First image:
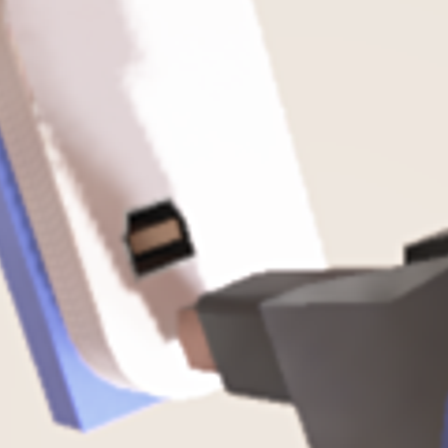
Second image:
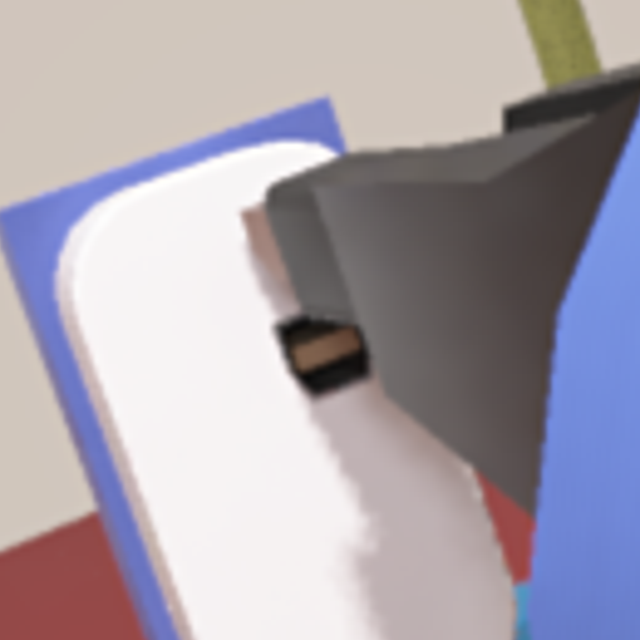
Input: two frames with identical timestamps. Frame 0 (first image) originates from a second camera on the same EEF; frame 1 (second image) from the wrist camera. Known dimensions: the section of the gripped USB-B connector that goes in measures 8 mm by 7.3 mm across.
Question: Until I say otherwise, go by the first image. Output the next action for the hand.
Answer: Tilt the gripped USB-B connector's back end 3.9 degrees farther from the camera, pivoting on its tip. Move the gripped USB-B connector 10.9 mm up in the image and 5.1 mm closer to the camera. Then push it straight in.
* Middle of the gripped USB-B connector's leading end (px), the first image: [207, 330]
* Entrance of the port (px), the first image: [157, 236]
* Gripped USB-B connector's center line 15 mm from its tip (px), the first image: [258, 333]
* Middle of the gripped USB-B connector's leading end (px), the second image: [289, 232]
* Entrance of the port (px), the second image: [328, 349]
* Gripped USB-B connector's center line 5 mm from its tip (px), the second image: [306, 233]
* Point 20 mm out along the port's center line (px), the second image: [391, 361]
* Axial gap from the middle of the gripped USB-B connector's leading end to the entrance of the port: 3.9 mm
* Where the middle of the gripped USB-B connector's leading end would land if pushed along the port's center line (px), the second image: [279, 232]
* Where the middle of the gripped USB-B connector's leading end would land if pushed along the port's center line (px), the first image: [192, 328]
